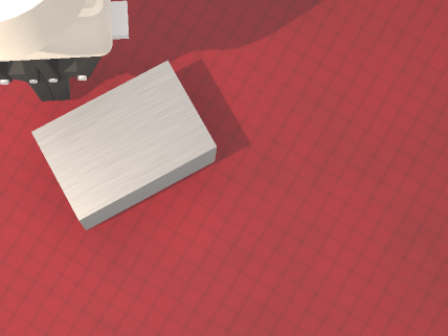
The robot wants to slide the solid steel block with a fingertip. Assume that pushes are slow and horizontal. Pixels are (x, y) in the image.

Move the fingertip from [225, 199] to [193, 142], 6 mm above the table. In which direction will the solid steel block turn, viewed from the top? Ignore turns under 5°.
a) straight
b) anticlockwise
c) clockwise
b
